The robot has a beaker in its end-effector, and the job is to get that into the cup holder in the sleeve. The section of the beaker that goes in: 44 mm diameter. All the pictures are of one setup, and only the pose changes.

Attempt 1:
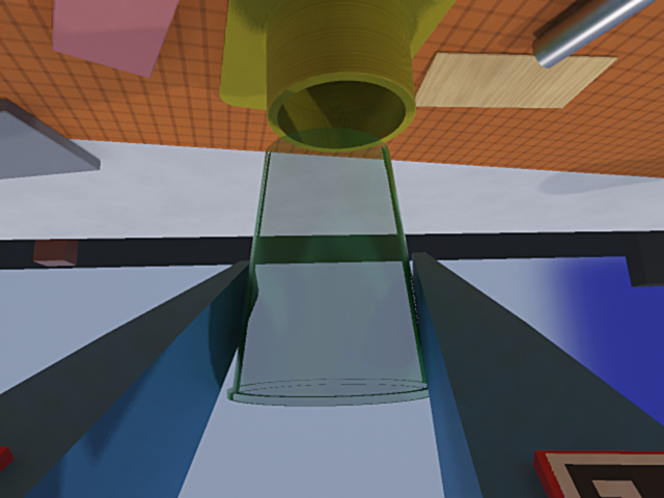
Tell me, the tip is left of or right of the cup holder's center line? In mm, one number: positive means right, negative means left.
-6

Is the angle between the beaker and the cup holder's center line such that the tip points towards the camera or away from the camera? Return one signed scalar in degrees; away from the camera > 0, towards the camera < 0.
0
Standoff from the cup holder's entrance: 17 mm

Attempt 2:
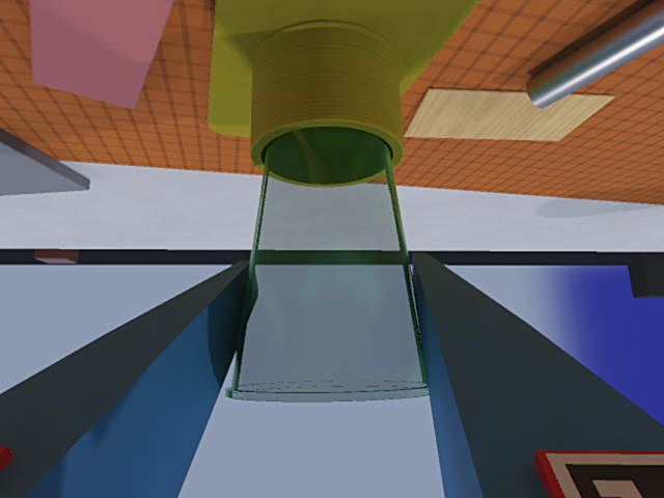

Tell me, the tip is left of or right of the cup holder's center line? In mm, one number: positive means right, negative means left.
0

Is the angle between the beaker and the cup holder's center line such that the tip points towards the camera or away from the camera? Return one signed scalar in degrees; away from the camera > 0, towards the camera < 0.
2
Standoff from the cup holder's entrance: 1 mm

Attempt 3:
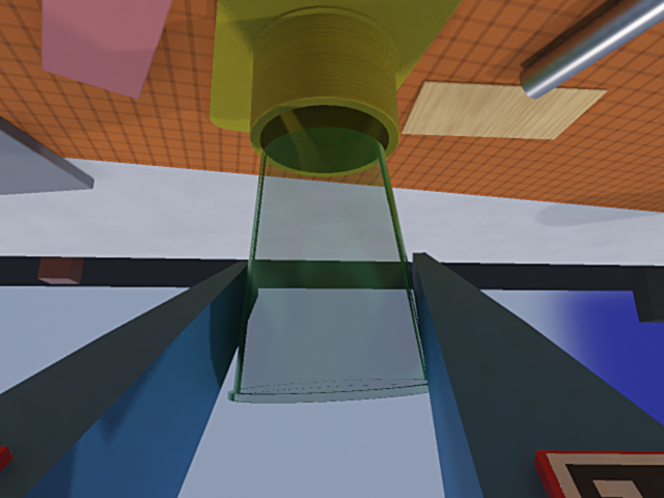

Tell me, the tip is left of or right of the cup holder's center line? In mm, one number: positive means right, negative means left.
-1

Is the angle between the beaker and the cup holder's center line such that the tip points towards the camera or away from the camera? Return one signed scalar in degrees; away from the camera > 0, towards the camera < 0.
-2
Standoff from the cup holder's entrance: 8 mm

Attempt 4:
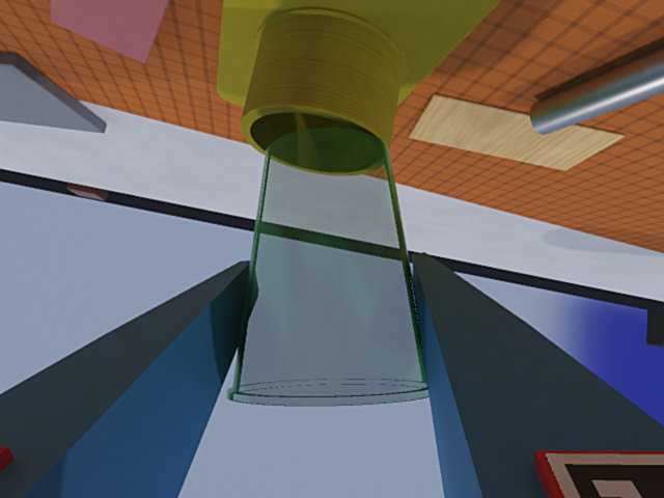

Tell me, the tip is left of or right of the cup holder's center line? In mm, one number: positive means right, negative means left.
6

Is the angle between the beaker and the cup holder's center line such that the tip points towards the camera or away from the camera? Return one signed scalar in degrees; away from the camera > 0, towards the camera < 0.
3
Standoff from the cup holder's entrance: 5 mm

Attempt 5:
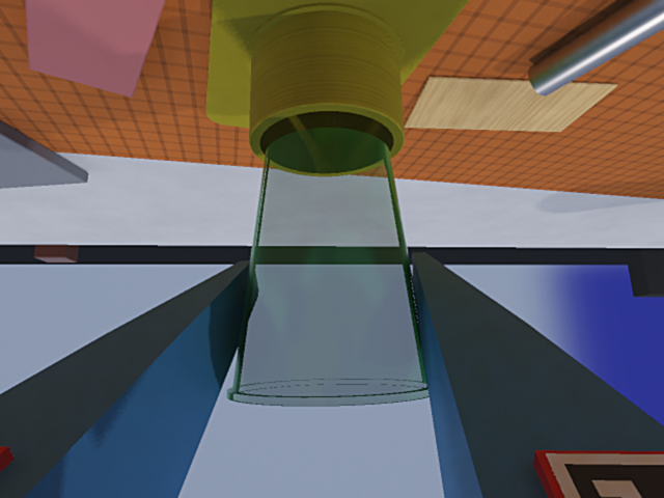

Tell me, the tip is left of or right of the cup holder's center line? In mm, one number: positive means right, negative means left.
0

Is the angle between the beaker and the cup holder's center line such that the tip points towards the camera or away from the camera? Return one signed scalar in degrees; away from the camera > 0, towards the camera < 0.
0
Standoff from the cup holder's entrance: 5 mm

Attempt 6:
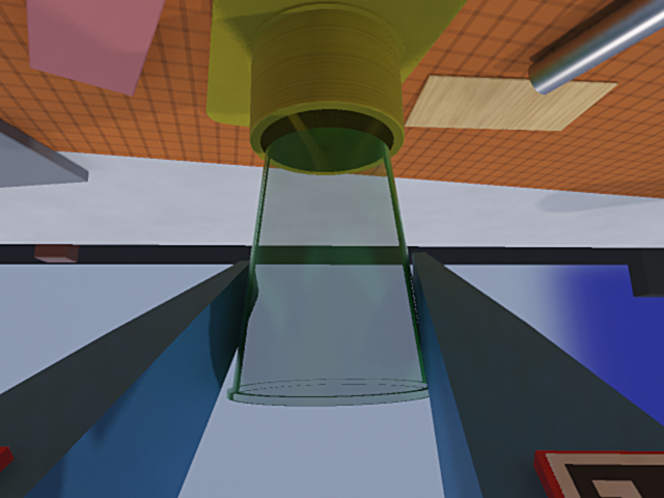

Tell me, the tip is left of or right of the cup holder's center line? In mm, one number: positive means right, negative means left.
0

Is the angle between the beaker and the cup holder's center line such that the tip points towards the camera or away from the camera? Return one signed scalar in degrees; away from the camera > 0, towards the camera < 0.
0
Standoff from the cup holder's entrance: 5 mm

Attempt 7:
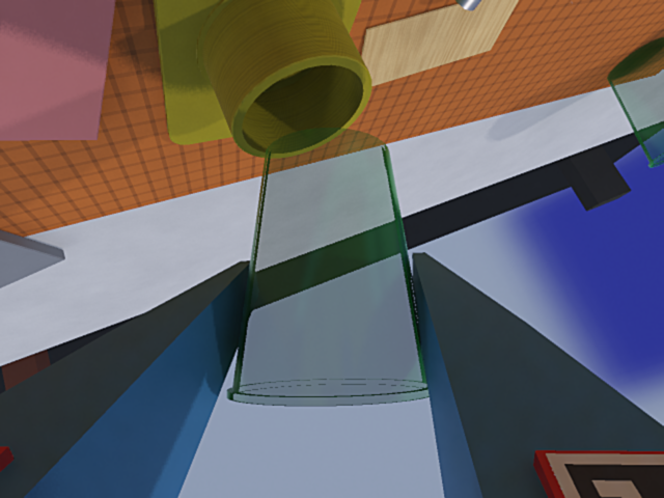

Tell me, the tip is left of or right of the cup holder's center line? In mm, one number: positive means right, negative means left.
1
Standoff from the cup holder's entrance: 20 mm

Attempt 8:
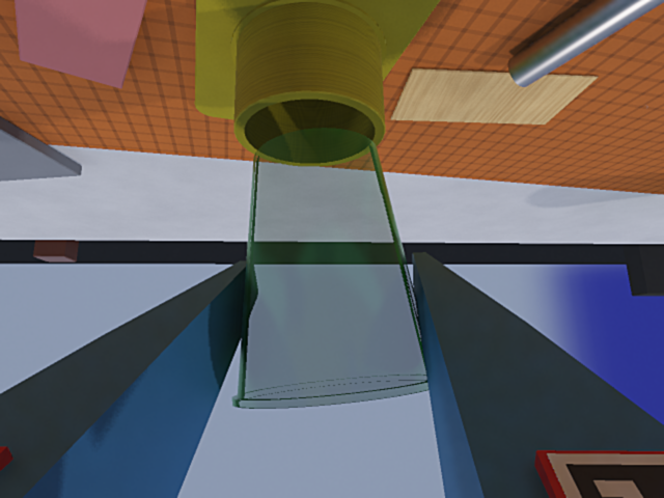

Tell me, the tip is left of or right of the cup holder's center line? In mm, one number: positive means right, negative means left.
2

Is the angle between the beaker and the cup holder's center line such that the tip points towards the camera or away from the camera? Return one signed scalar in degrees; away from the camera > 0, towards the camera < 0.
1
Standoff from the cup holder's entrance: 10 mm
